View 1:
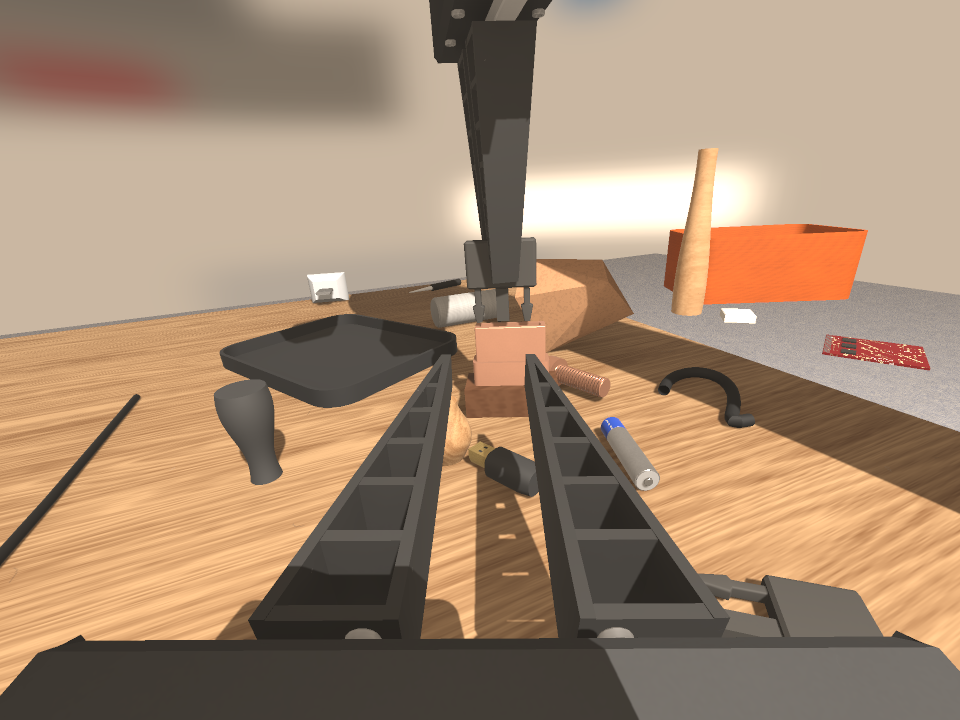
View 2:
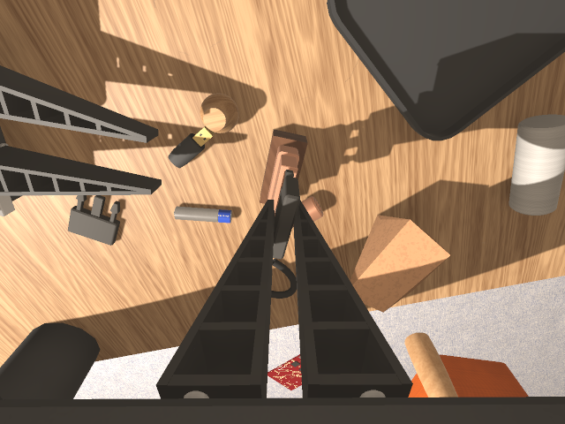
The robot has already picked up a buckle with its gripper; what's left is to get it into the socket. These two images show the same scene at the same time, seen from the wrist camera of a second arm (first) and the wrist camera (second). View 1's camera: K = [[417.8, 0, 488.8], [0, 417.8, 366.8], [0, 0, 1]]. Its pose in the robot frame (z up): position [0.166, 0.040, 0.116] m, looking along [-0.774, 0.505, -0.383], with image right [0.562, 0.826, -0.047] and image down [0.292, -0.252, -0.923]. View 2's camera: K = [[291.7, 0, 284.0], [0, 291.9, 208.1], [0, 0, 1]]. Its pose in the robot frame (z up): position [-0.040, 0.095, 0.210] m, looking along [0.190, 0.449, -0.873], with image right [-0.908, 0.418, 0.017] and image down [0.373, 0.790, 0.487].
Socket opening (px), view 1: [509, 324]
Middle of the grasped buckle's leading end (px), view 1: [503, 320]
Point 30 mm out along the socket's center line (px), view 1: [508, 268]
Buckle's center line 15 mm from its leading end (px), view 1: [502, 293]
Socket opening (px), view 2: [283, 195]
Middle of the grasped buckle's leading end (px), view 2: [283, 191]
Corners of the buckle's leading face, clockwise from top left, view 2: [286, 169], [293, 170], [281, 213], [275, 211]
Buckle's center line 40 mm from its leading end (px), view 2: [284, 227]
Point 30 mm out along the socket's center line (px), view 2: [283, 221]
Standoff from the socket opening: 2.3 mm
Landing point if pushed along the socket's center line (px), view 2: [283, 190]
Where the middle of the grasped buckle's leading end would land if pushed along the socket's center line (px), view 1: [503, 324]
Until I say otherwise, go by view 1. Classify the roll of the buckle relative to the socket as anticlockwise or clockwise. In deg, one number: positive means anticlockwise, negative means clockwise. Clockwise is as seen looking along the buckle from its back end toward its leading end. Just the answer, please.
-1
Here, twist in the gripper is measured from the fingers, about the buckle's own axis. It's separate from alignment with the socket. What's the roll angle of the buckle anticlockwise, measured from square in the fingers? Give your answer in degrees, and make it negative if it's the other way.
-13
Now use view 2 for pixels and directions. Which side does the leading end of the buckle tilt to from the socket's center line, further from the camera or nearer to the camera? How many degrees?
Further, 1°
